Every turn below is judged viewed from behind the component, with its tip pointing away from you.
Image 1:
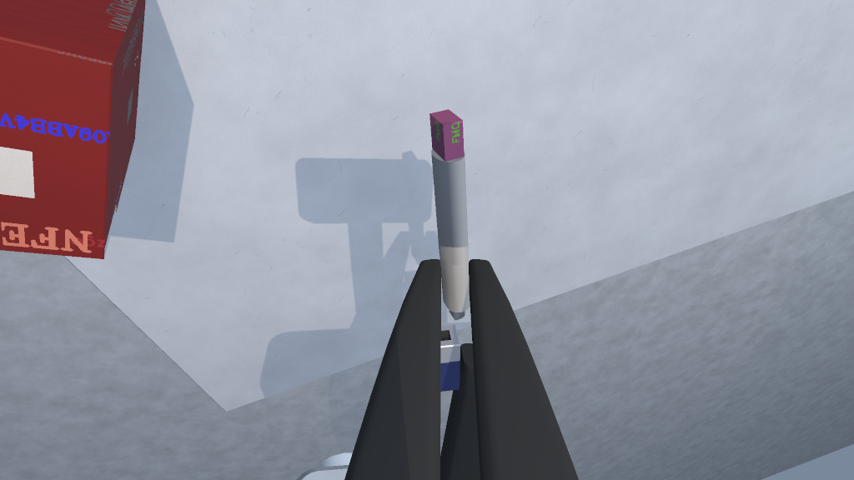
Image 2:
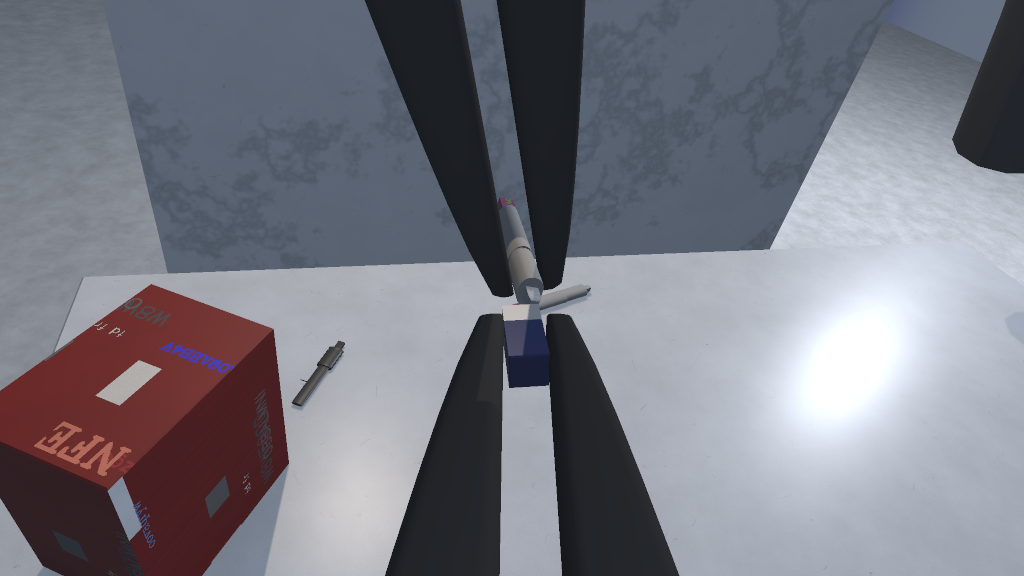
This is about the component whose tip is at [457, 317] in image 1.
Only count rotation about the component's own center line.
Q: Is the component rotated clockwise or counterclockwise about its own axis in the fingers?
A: Counterclockwise
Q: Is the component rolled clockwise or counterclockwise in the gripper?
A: Counterclockwise
